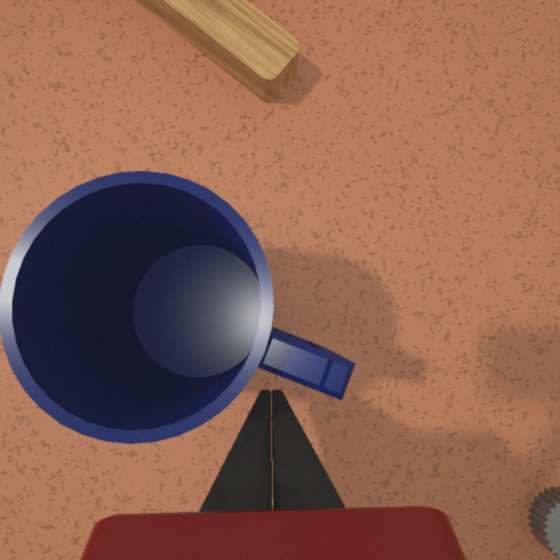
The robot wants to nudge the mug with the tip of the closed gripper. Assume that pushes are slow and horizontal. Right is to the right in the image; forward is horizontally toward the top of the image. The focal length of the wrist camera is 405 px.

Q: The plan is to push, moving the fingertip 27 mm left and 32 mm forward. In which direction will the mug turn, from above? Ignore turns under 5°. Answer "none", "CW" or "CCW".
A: none

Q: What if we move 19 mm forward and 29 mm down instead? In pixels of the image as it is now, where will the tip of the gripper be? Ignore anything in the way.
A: (271, 353)

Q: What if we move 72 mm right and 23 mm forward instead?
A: (440, 347)
